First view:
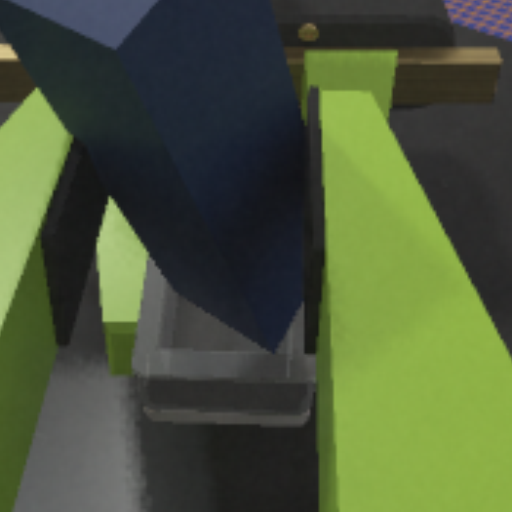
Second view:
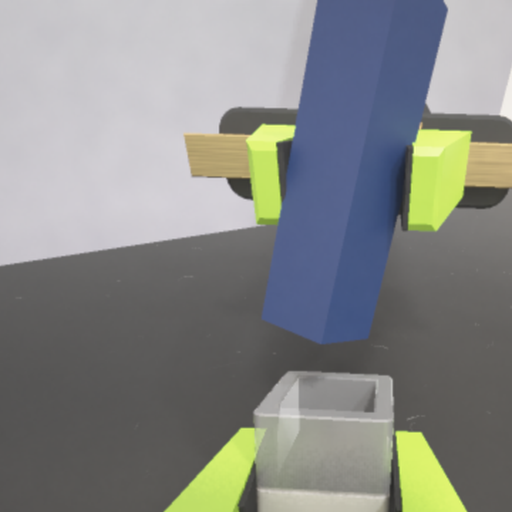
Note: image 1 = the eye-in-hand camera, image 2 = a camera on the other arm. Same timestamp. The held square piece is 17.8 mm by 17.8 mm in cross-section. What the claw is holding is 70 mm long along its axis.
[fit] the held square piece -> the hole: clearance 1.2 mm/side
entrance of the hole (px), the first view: (230, 282)
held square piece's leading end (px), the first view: (255, 265)
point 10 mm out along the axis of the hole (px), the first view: (229, 256)
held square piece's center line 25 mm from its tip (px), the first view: (218, 184)
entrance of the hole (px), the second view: (332, 391)
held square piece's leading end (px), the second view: (316, 329)
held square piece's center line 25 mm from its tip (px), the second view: (339, 220)
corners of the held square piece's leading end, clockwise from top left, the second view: (261, 319), (313, 317), (368, 338), (321, 344)
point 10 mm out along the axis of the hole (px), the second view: (332, 350)
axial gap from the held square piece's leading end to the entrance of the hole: 14.1 mm
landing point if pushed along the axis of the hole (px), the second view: (316, 386)
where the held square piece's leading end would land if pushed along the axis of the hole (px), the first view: (255, 302)

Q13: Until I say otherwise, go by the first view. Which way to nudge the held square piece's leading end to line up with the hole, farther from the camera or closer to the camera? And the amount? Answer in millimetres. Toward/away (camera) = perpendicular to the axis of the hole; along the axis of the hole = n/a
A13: 3.3 mm farther

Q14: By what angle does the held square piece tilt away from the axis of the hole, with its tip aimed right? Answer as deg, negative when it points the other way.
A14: 11

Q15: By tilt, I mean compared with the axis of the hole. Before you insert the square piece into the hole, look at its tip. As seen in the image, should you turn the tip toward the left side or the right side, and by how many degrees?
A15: The left side, 11 degrees

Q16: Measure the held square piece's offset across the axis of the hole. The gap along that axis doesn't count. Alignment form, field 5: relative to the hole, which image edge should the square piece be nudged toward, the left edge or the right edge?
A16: Left edge

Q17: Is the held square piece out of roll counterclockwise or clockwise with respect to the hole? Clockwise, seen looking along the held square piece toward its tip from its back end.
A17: clockwise

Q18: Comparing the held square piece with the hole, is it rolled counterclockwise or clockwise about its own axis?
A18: clockwise

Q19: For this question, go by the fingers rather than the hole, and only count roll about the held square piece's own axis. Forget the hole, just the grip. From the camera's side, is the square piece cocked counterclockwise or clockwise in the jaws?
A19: clockwise
